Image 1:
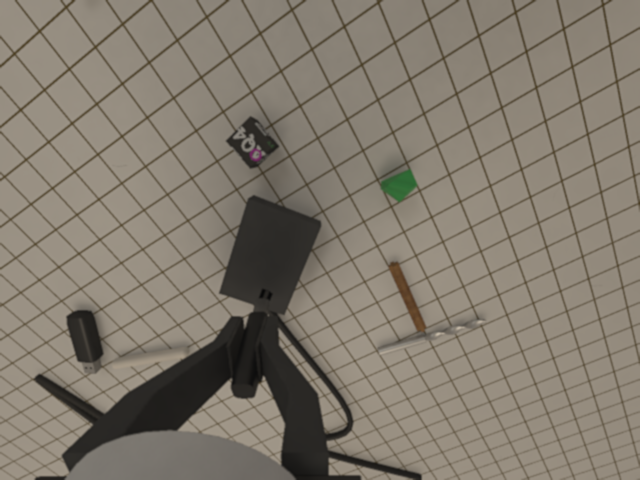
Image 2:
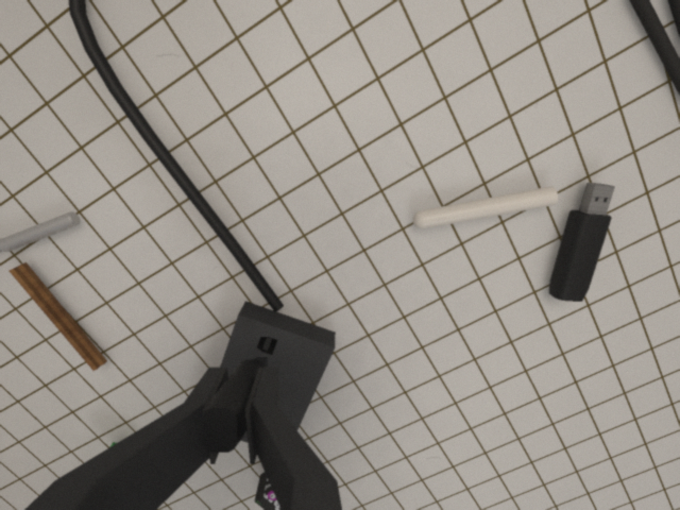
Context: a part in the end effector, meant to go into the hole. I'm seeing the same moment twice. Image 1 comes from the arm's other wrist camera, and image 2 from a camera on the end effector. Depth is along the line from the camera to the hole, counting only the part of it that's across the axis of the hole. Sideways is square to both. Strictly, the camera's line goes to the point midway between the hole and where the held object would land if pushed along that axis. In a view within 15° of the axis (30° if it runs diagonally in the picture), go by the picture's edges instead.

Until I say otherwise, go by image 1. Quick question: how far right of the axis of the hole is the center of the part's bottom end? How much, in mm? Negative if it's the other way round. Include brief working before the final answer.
Tip at (263,302), hole at (265,295)
Gap along the axis ≈ 12.3 mm
Pushed straight in, it lands at (267,292)
Its miss has a component of 0.1 px right
Scale that way ≈ 1.56 px/mm
Offset = 0.1 / 1.56 = 0.1 mm
Answer: 0.1
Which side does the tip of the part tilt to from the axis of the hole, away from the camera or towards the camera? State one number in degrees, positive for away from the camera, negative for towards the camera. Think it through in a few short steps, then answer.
If it were straight, the part would be seen about 35° from end-on
It's seen about 49° from end-on
Its back end leans 49 - 35 = 14° away from the camera, so its tip points towards the camera
Answer: -14
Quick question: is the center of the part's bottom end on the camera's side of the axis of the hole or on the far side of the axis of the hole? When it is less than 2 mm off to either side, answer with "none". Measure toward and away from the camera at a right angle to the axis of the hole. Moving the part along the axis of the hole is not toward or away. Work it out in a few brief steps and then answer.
Image 1: tip at (263,302), hole at (265,295)
Image 2: tip at (259,366), hole at (266,344)
Let g be the gap along the axis, d the offset away from image 1's camera, and s the offset to the right in image 1
s ≈ 0.1 mm
In image 1 it looks 4.4 mm out along the axis: 0.55 g + 0.84 d = 4.4
In image 2 it looks 9.1 mm out along the axis: 0.56 g - 0.83 d - 0.03 s = 9.1
Solving: g = 12.2 mm, d = -2.7 mm
Answer: Camera's side
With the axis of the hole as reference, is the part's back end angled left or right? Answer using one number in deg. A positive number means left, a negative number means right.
-6
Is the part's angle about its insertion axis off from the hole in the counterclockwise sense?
Yes.
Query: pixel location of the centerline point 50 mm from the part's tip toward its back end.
(243,391)
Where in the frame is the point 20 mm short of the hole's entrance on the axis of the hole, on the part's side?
(258,314)
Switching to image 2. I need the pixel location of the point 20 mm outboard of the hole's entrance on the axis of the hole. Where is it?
(257,373)
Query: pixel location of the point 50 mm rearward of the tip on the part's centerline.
(219,430)
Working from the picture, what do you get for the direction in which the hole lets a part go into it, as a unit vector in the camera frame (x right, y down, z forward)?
[0.00, -0.32, 0.95]
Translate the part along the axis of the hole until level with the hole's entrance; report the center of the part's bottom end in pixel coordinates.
(264,349)
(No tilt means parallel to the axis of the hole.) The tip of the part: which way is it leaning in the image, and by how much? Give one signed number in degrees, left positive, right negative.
-5°
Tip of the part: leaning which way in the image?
Right
